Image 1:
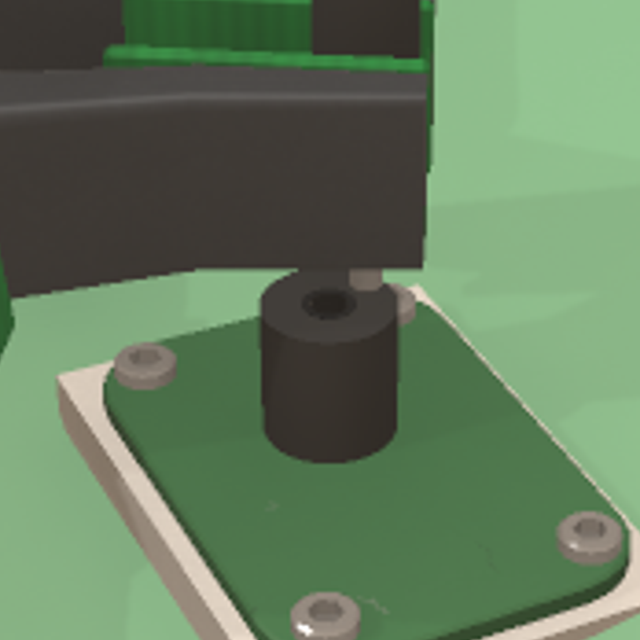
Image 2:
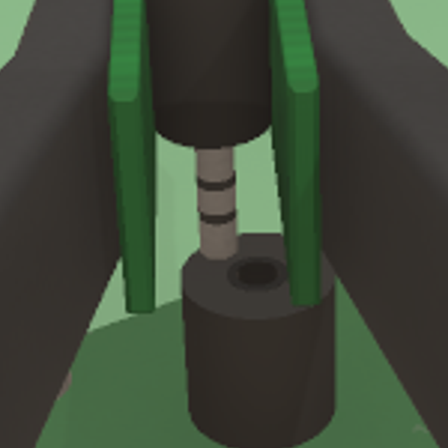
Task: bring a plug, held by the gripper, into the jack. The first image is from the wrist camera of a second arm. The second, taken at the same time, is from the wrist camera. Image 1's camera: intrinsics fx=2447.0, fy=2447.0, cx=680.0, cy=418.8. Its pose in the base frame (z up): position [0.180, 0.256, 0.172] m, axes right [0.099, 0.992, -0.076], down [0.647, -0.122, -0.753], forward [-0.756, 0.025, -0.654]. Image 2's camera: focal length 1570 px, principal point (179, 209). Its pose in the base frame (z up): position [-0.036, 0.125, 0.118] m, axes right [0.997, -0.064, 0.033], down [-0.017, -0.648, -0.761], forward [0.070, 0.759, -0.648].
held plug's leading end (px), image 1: (366, 286)
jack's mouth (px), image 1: (329, 304)
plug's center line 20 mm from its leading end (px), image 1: (365, 114)
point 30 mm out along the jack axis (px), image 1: (326, 38)
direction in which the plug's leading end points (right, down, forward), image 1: [-0.07, 0.81, 0.58]
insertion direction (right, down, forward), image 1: [-0.07, 0.81, 0.58]
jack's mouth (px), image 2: (257, 274)
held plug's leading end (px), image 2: (219, 253)
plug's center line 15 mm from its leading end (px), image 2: (212, 109)
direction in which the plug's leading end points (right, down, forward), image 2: [0.05, 0.85, 0.52]
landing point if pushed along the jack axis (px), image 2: (219, 254)
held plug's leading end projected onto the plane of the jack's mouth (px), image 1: (366, 287)
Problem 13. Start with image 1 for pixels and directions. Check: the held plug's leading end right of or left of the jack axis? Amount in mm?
3.7 mm right
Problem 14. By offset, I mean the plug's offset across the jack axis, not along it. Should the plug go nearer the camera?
Yes
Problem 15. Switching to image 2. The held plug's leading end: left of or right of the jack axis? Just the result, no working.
left
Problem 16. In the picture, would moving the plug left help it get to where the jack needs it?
No
